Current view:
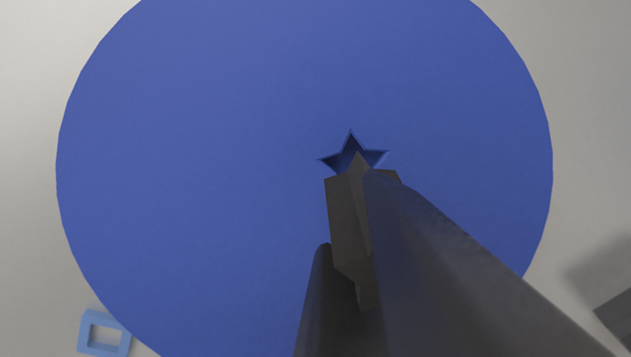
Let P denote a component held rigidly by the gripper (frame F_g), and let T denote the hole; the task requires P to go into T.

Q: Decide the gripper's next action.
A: It's lined up and straight, so guide it straight in.
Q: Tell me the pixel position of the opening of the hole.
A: (354,167)
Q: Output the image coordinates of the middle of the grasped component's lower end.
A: (360,185)
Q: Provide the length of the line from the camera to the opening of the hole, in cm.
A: 14.9 cm
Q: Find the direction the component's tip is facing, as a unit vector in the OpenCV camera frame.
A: [-0.03, -0.39, 0.92]
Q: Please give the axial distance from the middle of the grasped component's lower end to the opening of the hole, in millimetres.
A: 16.0 mm
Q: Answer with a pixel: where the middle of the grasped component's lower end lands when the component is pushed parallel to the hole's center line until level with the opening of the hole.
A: (354,166)
